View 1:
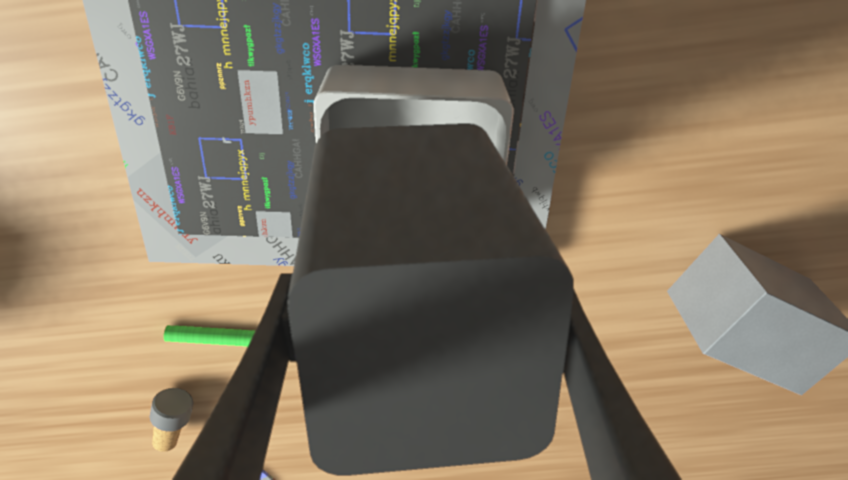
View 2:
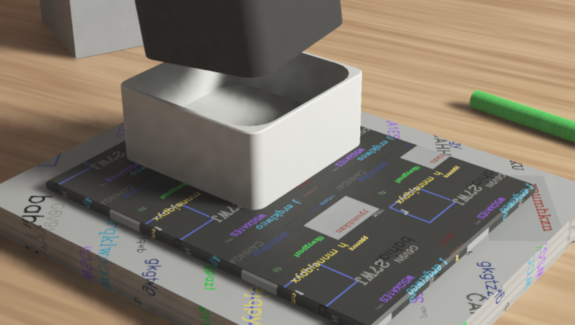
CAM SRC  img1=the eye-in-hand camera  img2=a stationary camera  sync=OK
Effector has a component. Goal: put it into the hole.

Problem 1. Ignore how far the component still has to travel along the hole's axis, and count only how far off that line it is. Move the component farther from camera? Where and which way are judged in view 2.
Yes

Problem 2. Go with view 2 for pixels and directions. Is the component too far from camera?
No

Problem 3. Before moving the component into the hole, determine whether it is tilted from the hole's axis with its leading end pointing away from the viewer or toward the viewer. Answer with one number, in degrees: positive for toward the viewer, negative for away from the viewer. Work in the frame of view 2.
0

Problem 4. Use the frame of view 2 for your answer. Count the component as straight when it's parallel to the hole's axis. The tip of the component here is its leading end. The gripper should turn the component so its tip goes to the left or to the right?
So the tip goes to the left.

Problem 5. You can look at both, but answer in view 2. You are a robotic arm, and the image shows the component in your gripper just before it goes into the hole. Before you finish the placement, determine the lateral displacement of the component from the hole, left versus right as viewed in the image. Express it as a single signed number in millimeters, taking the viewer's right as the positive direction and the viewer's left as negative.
+1.0 mm

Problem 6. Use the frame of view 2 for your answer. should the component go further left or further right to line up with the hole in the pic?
further left

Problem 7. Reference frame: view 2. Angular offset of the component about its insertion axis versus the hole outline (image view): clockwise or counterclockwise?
counterclockwise

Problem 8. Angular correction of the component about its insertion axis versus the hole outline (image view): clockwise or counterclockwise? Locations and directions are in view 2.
clockwise
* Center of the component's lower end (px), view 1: (405, 206)
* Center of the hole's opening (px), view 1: (411, 185)
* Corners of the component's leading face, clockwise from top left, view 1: (311, 129), (491, 121), (484, 272), (328, 282)
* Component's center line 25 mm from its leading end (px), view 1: (412, 249)
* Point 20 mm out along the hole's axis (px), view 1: (410, 218)
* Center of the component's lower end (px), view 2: (244, 37)
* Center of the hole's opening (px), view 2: (242, 77)
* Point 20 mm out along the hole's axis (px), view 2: (240, 19)
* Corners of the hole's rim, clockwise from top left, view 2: (120, 84), (233, 31), (361, 70), (253, 132)
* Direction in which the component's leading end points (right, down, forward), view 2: [0.12, 0.87, 0.48]
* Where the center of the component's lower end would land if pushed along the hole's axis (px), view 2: (245, 78)
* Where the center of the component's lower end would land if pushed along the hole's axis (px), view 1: (406, 184)

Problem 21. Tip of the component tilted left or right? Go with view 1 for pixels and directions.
Left

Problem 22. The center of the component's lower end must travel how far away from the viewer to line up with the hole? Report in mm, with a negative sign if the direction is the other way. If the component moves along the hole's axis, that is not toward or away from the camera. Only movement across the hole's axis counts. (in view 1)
+0.3
